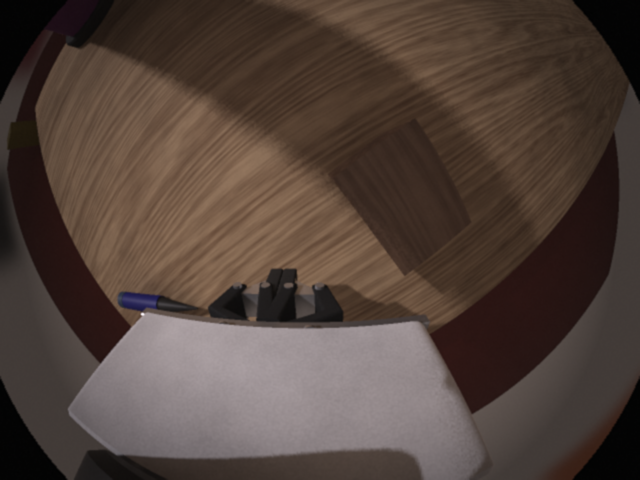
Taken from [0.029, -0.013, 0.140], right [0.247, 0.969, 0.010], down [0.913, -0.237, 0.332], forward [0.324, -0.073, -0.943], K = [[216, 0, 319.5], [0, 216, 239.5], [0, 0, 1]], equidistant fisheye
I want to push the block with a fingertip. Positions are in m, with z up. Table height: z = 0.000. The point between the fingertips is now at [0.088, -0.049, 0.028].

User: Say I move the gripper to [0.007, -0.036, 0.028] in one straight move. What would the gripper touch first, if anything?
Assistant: Nothing

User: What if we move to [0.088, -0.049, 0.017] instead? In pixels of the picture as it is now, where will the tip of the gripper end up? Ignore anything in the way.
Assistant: [287, 272]

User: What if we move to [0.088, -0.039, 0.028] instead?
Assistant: [300, 278]

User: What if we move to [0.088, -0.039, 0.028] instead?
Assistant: [300, 278]

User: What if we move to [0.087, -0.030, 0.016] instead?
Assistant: [314, 264]

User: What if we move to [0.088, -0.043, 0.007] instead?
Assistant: [296, 264]
